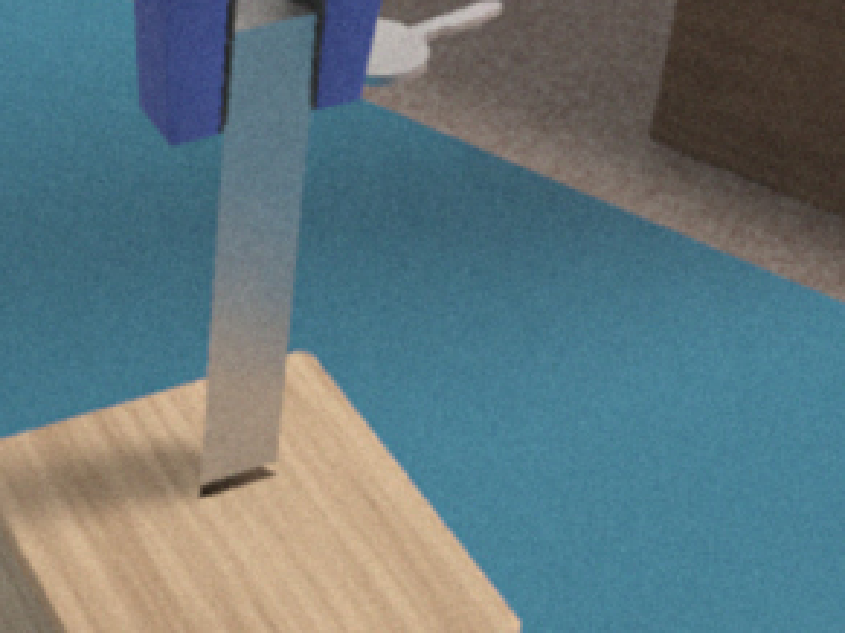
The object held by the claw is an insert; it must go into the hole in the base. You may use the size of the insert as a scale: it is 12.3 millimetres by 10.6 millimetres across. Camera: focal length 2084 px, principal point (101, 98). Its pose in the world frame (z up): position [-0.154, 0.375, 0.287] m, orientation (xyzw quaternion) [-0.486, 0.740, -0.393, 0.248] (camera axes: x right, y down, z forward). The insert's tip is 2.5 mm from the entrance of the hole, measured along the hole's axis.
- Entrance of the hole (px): (227, 470)
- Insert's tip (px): (227, 456)
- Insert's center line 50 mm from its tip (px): (249, 177)
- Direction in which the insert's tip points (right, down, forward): [-0.02, 0.83, 0.56]
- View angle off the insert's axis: 46°
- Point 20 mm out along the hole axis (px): (234, 366)
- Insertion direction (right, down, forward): [-0.02, 0.82, 0.57]
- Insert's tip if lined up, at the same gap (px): (228, 457)
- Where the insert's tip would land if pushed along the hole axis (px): (226, 469)
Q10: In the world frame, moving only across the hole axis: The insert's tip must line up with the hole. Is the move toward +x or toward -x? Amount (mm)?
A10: -x, 0.1 mm
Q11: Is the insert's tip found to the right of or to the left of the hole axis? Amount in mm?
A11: Left, 0.1 mm
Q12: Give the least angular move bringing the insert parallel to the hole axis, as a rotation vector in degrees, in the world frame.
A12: [-1, 0, 0]
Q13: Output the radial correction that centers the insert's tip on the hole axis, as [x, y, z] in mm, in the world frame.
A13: [-0.1, 0.0, 0.0]
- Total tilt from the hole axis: 1°
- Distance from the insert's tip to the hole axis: 0.1 mm
